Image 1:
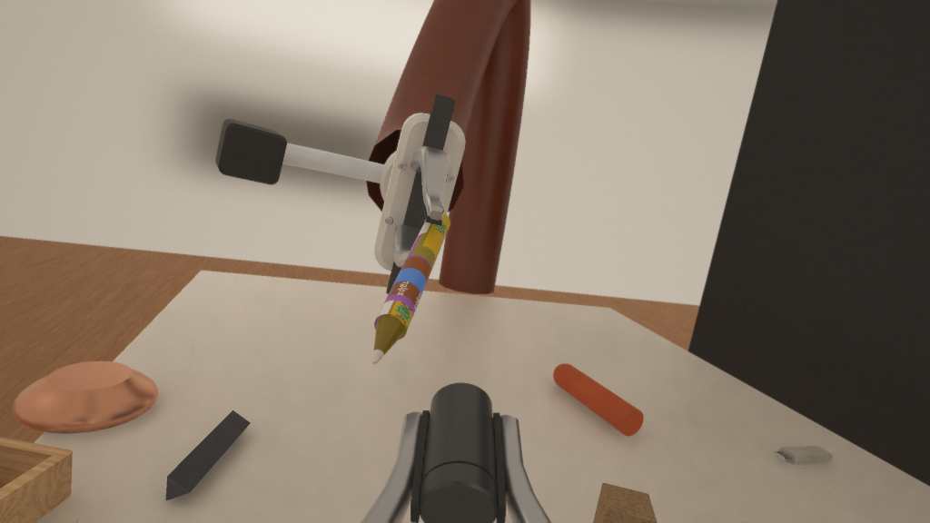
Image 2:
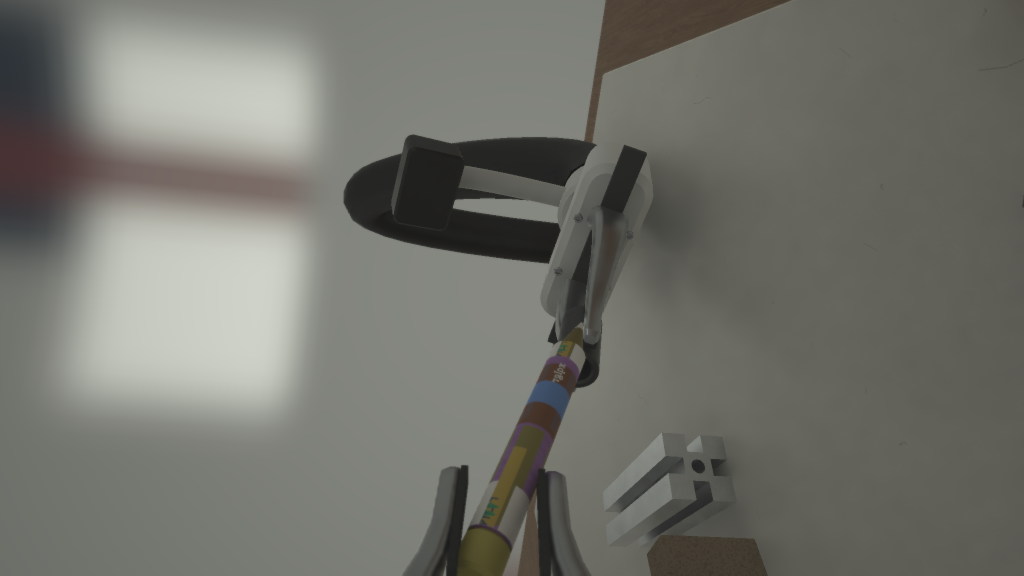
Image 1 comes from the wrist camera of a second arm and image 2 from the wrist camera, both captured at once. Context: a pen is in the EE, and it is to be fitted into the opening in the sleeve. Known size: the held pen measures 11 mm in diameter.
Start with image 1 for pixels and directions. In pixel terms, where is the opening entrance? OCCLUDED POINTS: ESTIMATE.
(461, 407)
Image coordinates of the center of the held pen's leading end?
(374, 363)
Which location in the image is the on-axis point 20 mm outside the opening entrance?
(462, 365)
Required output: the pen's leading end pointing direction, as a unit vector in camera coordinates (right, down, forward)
[-0.16, 0.52, -0.84]
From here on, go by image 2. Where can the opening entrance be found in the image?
(576, 370)
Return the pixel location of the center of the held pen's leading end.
(581, 323)
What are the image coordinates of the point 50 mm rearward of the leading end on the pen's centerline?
(536, 429)
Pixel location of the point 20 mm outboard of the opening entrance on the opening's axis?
(571, 403)
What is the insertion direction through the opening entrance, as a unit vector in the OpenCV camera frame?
[0.18, -0.46, 0.87]
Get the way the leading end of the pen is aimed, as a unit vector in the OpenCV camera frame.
[0.34, -0.52, 0.78]
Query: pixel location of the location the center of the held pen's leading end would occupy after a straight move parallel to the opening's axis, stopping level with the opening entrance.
(583, 308)
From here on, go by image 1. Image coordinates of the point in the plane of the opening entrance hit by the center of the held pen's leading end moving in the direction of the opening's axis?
(367, 385)
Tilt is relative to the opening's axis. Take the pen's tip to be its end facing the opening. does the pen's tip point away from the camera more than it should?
yes
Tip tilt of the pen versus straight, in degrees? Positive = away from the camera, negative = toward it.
+9°
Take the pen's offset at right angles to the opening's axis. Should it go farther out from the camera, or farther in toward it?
Farther out from the camera, 3 mm.
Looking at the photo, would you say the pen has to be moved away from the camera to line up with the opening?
Yes
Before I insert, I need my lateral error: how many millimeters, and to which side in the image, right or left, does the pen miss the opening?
27 mm, left
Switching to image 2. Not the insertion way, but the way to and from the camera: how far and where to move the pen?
27 mm farther from the camera
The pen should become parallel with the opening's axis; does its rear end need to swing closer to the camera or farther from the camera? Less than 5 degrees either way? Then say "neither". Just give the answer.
closer
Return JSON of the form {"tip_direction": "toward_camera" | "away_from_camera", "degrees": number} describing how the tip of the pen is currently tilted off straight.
{"tip_direction": "toward_camera", "degrees": 6}
